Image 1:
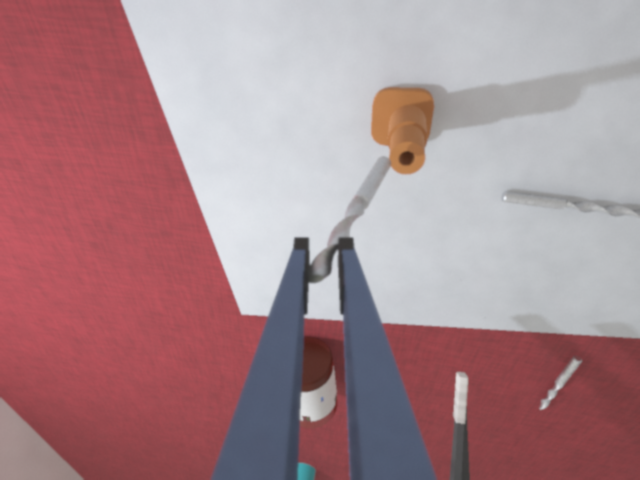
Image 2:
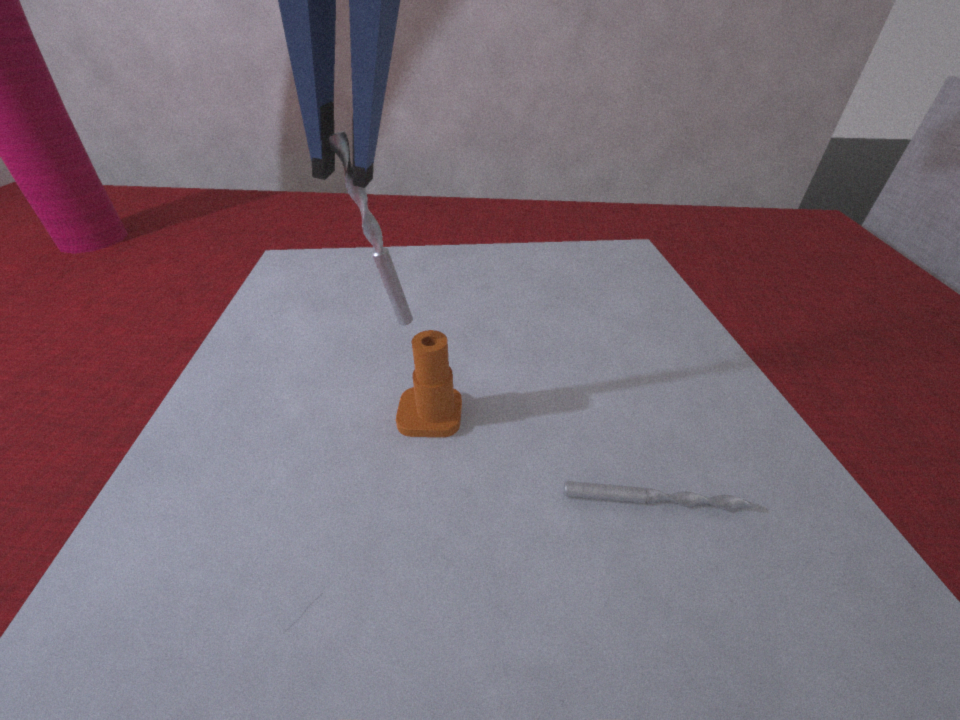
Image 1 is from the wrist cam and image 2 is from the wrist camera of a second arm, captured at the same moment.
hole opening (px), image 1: (406, 158)
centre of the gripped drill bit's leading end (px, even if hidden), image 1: (384, 162)
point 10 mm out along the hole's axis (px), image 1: (406, 166)
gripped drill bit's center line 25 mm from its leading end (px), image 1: (371, 183)
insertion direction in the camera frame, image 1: [0.18, -0.62, 0.77]
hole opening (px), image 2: (429, 340)
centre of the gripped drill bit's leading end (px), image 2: (406, 321)
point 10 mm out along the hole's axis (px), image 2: (428, 326)
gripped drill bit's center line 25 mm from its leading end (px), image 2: (391, 283)
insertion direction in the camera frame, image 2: [0.00, 0.77, 0.63]
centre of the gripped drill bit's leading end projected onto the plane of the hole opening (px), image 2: (408, 337)
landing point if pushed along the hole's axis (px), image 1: (385, 153)
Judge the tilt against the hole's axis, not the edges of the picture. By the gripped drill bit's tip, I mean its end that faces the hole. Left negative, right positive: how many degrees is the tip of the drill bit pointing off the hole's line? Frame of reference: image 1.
12°
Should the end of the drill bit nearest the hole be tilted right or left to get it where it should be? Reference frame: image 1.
left
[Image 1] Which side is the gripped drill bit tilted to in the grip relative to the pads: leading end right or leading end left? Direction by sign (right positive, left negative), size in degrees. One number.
22
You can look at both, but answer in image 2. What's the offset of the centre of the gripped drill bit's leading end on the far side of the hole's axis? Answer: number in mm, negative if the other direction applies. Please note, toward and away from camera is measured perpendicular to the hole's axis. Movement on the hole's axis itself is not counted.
5
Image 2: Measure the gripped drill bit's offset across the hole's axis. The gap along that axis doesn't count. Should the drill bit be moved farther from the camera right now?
No
